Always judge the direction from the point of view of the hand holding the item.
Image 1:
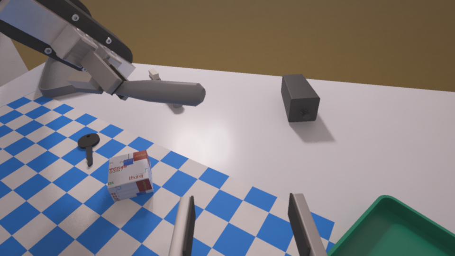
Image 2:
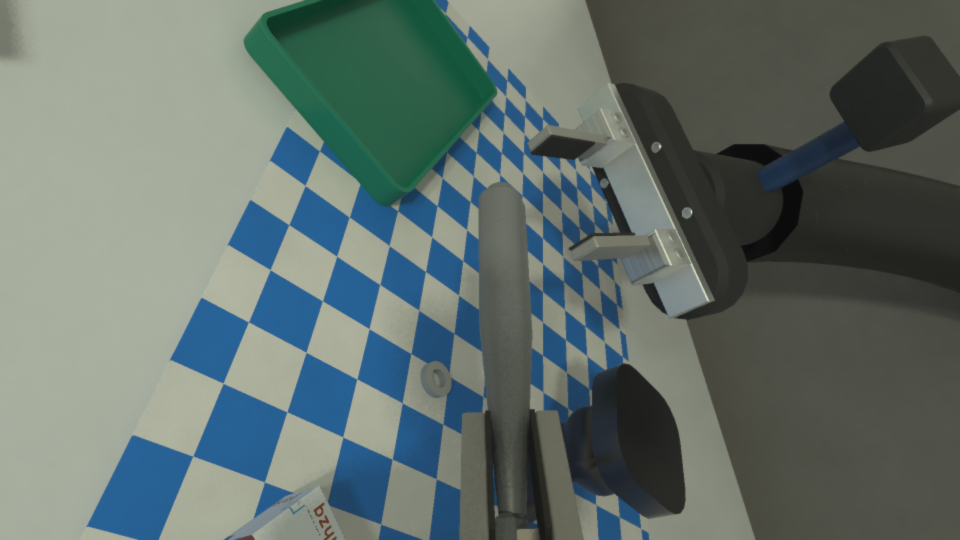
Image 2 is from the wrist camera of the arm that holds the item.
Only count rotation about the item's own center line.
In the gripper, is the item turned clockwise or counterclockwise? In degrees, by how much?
counterclockwise, 17 degrees
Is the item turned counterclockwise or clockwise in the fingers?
counterclockwise
